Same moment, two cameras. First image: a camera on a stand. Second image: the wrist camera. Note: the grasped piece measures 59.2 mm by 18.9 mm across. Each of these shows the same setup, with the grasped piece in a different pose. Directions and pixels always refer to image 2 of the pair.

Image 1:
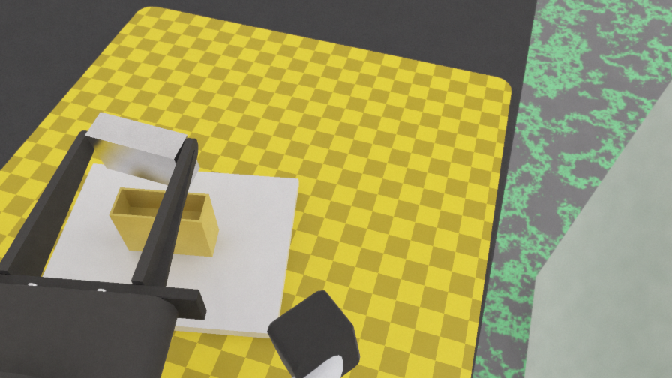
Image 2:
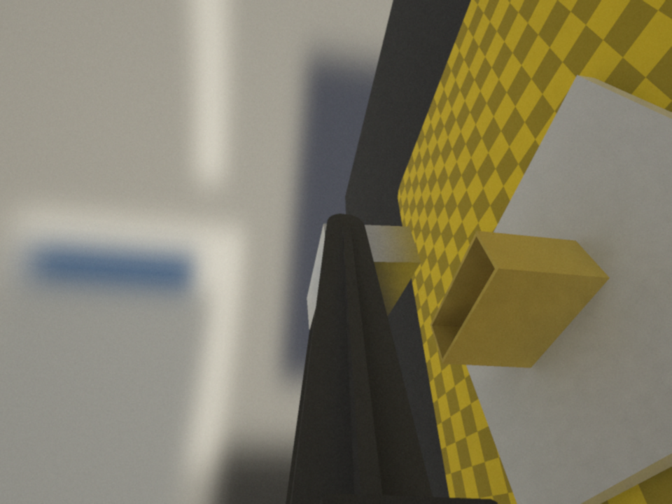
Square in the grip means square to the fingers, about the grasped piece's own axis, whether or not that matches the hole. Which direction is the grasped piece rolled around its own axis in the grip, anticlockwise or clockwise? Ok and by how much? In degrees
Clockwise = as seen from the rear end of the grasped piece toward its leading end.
clockwise, 12.3°
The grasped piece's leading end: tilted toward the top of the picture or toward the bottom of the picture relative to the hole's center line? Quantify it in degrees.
up, 4.1°
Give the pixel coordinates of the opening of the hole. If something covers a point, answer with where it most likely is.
x=458, y=301
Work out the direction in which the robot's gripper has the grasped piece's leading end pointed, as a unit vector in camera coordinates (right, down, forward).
[0.98, 0.02, 0.21]

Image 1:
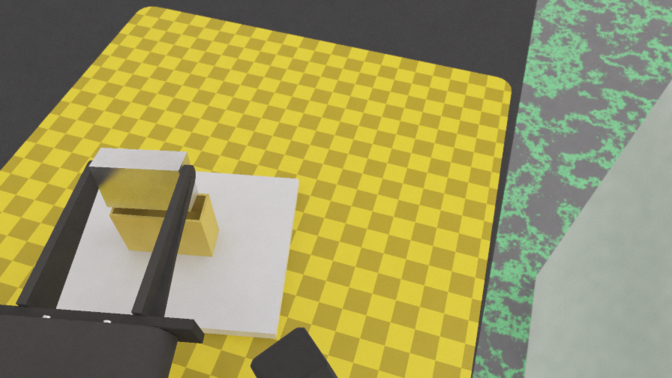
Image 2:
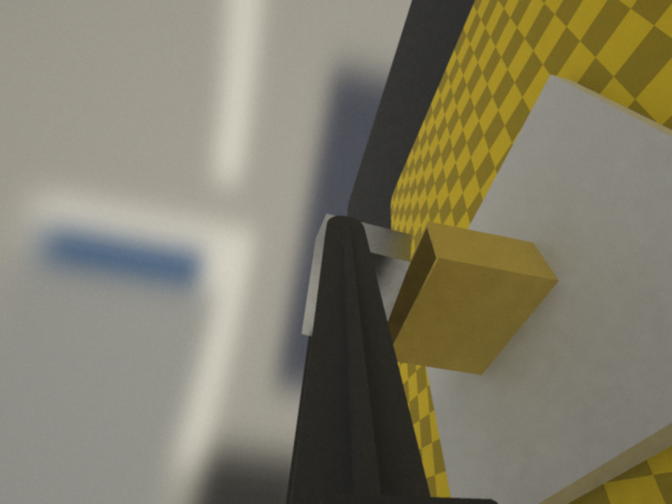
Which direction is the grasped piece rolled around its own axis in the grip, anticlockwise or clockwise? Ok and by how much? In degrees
anticlockwise, 0.4°
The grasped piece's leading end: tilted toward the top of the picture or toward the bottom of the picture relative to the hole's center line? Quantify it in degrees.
down, 4.4°
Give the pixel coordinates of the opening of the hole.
x=406, y=295
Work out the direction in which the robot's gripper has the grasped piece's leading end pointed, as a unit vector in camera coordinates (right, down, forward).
[0.97, 0.24, -0.06]

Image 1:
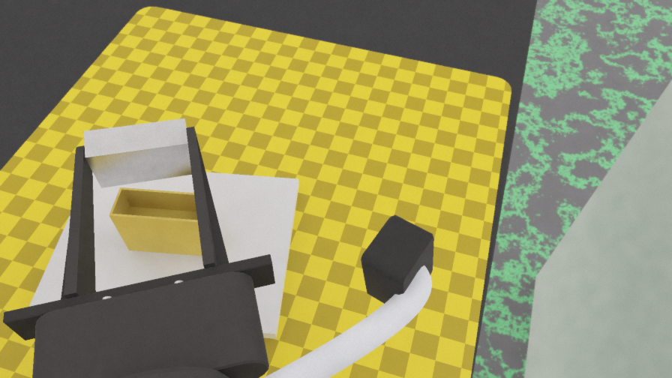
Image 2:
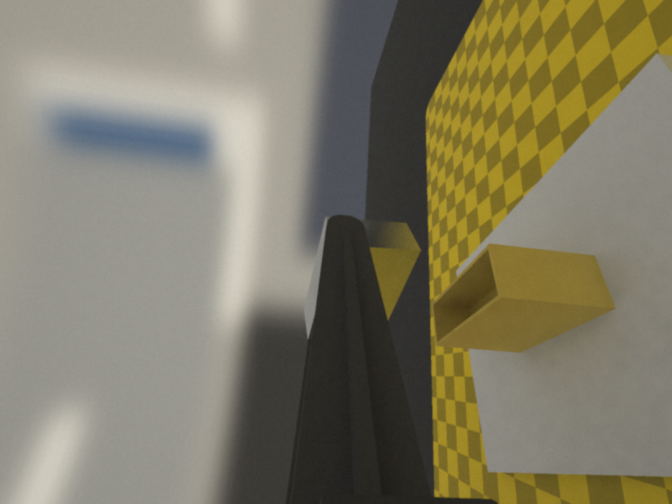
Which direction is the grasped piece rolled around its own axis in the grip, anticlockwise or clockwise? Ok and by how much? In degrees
clockwise, 0.3°
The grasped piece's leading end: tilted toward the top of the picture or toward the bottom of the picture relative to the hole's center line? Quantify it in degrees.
up, 3.8°
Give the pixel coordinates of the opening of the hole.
x=459, y=301
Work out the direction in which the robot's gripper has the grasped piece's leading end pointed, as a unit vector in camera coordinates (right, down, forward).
[0.96, 0.05, 0.27]
